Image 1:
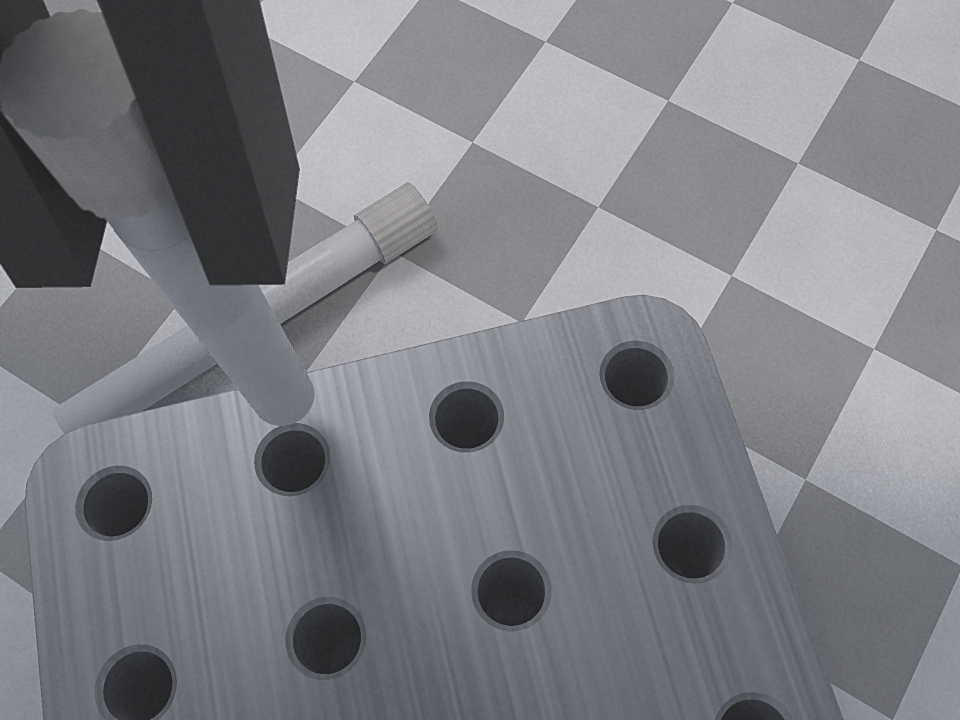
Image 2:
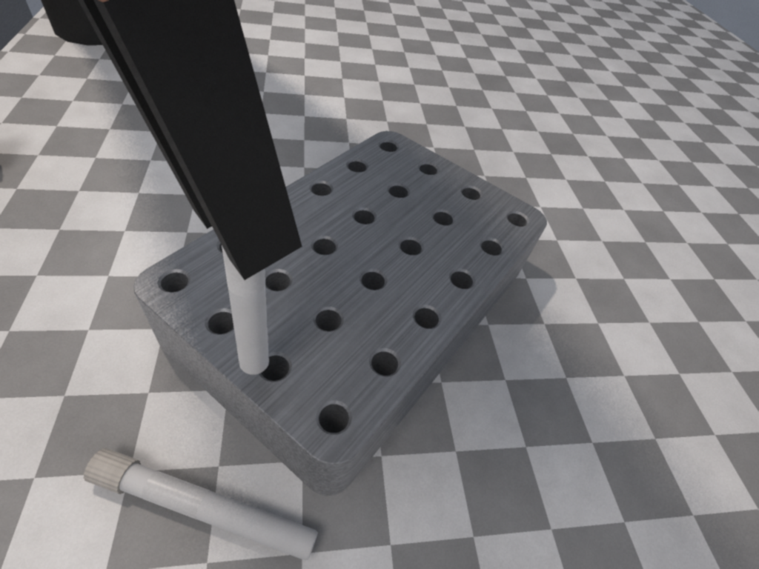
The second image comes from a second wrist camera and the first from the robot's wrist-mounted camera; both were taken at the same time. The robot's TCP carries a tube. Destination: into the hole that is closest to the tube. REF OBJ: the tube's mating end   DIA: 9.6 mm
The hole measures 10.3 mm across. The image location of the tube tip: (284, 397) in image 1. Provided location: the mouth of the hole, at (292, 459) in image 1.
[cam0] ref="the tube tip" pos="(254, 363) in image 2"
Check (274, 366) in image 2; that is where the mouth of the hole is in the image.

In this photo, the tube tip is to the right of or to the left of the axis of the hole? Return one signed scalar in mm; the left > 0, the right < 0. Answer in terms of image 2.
6.6
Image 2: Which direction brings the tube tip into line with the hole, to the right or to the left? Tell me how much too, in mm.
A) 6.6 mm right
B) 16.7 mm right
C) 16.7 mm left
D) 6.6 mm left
A
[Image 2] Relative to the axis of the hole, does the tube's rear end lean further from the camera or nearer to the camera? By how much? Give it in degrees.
Further, 1.1°
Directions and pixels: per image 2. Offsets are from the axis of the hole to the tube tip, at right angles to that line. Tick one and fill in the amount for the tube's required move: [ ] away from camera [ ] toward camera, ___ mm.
Away from camera, 2.5 mm
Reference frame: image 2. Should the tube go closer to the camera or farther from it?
Farther
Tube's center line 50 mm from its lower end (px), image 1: (193, 259)
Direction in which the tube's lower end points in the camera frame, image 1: [0.02, 0.33, 0.94]
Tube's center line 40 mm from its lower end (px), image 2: (246, 286)
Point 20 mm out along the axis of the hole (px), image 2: (271, 336)
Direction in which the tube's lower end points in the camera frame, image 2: [-0.16, 0.65, 0.74]
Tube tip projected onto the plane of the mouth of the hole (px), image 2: (256, 376)
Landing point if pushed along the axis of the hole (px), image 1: (295, 417)
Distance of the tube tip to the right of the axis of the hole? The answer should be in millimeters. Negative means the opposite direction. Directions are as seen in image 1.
0.1
